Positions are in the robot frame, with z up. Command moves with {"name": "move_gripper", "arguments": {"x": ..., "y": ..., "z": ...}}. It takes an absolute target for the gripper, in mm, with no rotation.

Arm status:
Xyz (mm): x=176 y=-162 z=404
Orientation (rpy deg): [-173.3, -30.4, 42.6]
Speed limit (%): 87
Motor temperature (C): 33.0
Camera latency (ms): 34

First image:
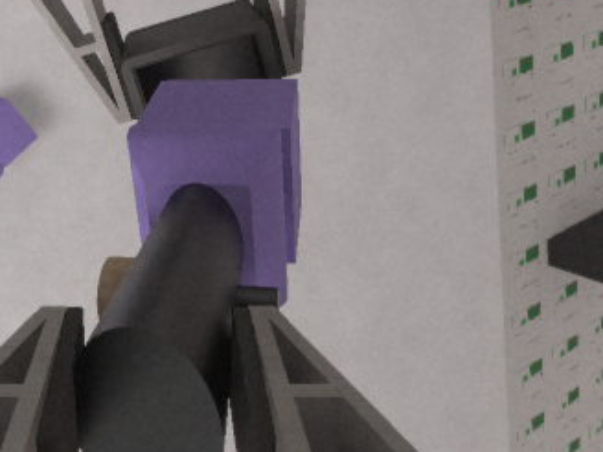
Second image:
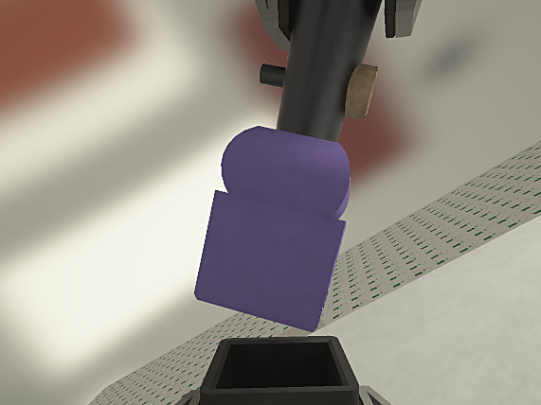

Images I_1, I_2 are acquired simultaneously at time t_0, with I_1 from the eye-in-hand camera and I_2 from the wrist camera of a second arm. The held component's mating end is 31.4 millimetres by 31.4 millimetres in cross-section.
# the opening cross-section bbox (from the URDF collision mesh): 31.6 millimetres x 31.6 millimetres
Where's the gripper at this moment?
x=176 y=-162 z=404
